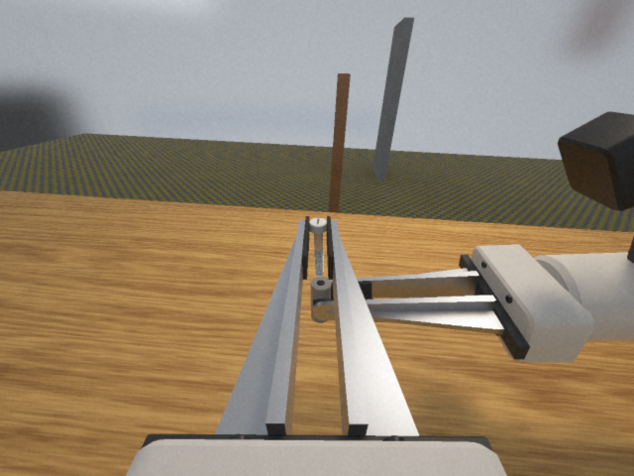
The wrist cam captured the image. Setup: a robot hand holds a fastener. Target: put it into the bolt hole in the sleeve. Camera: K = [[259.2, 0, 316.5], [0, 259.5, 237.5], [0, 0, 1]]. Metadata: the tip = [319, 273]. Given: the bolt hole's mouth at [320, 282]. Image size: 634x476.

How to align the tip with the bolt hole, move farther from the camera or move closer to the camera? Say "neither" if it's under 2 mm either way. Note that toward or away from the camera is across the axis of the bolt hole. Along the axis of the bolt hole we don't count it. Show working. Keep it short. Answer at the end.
Tip at [319, 273], bolt hole at [320, 282]
Gap along the axis ≈ 9.4 mm
Pushed straight in, it lands at [319, 283]
Its miss has a component of 0.9 px closer to the camera
Scale that way ≈ 0.94 px/mm
Offset = 0.9 / 0.94 = 1.0 mm
Answer: neither

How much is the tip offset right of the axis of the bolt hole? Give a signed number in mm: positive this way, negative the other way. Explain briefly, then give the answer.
Tip at [319, 273], bolt hole at [320, 282]
Gap along the axis ≈ 9.4 mm
Pushed straight in, it lands at [319, 283]
Its miss has a component of 1.4 px left
Scale that way ≈ 1.38 px/mm
Offset = 1.4 / 1.38 = 1.0 mm
Answer: -1.0

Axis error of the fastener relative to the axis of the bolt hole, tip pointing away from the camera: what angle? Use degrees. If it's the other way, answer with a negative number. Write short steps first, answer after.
If it were straight, the fastener would be seen about 50° from end-on
It's seen about 51° from end-on
Its back end leans 51 - 50 = 1° farther from the camera, so its tip points closer to the camera
Answer: -1

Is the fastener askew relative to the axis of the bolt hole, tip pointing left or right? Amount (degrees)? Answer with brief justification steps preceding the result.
Tip at [319, 273]
30 mm back along its center line: [318, 237]
If it were straight, that would be at [319, 237]
The difference has a component of 1.5 px left
At about 1.55 px/mm, that's 1.5 / 1.55 = 1.0 mm
Its back end leans asin(1.0 / 30) = 2° that way, so its tip points right
Answer: right, 2 deg
